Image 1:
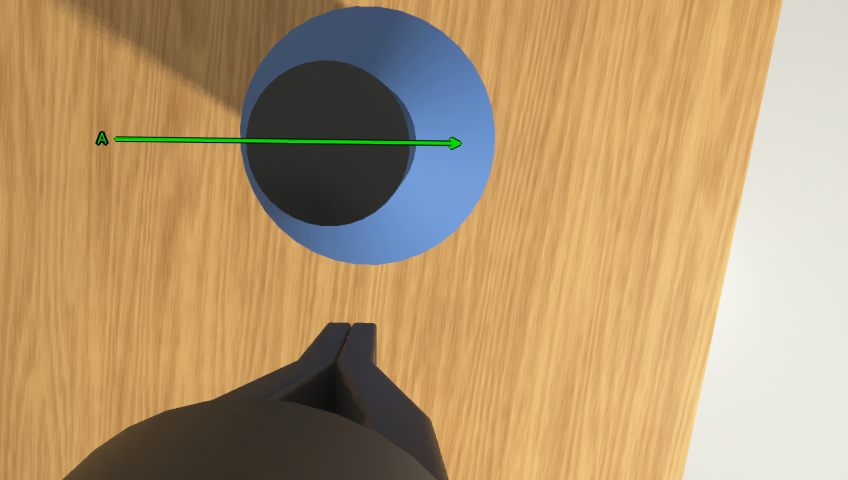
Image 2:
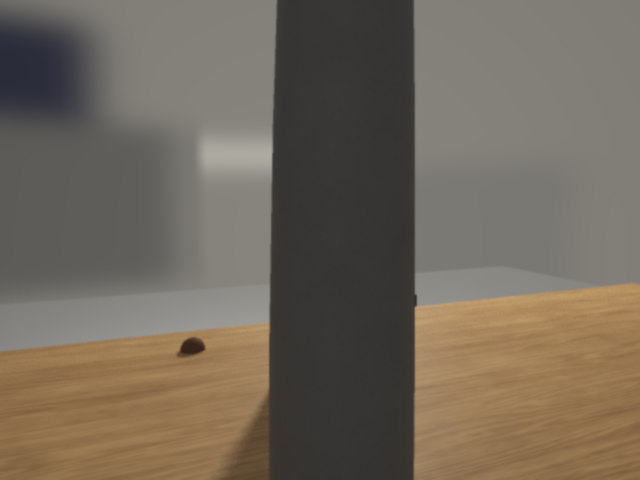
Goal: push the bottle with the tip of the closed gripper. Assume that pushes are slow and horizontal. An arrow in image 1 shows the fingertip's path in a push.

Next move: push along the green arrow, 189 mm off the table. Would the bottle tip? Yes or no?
Yes
